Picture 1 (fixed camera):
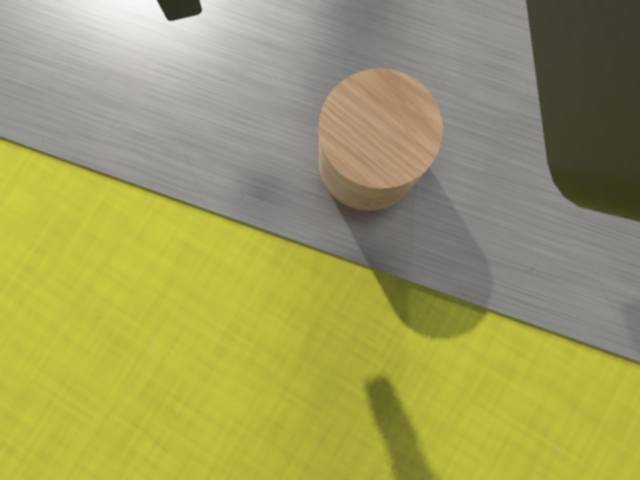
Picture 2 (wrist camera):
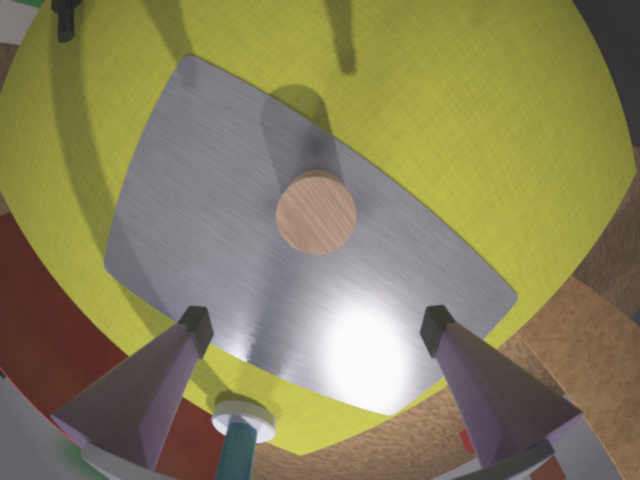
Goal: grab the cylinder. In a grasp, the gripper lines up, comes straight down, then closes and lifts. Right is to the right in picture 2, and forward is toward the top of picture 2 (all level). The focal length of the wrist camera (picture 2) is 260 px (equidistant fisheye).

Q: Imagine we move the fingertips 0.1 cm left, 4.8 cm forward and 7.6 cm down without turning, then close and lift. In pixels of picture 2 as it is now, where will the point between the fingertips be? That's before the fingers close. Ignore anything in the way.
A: [314, 188]

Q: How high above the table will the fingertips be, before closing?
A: 2.5 cm

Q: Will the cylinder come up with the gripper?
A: Yes

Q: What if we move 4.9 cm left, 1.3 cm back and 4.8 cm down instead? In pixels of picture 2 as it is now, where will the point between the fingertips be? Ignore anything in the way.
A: [240, 292]

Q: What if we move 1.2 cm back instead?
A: [316, 345]
